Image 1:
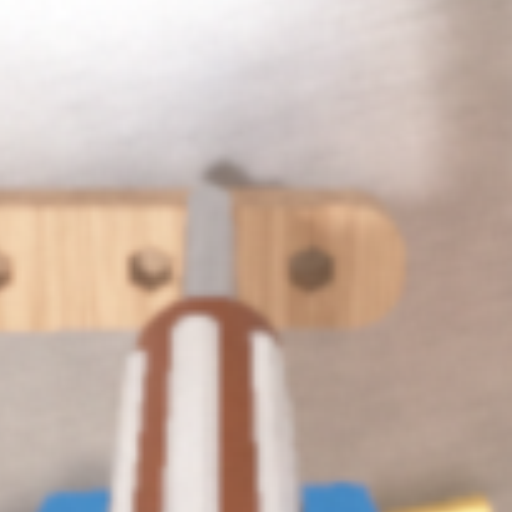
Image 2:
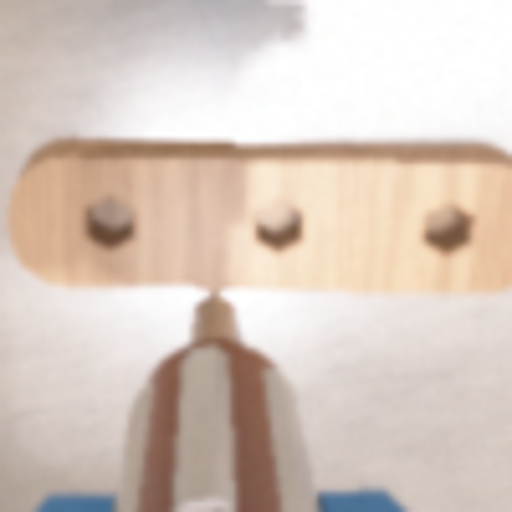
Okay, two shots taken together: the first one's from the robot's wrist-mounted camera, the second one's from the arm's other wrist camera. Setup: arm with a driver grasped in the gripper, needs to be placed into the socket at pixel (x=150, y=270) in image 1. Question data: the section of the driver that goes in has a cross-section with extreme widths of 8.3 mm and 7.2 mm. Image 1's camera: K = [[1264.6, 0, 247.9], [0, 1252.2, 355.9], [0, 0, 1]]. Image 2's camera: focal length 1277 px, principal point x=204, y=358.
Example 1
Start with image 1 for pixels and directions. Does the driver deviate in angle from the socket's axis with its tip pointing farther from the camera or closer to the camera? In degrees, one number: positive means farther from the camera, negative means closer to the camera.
-8
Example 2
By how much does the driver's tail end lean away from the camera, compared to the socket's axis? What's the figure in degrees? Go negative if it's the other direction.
8
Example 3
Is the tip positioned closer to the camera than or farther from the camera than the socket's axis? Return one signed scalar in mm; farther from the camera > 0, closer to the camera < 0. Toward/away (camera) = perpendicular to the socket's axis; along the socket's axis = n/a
-14.2
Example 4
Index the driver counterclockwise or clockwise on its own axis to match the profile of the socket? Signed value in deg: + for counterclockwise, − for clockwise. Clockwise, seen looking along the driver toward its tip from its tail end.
-2
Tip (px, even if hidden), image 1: x=209, y=203
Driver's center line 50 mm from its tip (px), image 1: x=208, y=367
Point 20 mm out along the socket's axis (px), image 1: x=145, y=313
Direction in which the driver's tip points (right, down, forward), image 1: [-0.02, -0.54, 0.84]
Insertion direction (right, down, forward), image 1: [-0.03, -0.41, 0.91]
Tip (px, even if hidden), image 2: x=214, y=314
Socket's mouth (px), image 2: x=278, y=227
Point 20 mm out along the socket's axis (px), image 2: x=284, y=272
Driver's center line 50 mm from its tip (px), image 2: x=216, y=417
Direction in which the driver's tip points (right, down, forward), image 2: [0.00, -0.29, 0.96]
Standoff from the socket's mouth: 4.9 mm
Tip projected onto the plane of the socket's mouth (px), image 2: x=214, y=302
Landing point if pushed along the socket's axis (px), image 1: x=209, y=195
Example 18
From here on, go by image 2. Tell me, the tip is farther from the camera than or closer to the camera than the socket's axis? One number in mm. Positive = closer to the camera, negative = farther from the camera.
-12.7
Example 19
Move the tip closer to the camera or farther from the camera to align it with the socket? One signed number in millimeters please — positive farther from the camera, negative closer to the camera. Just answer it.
-12.7
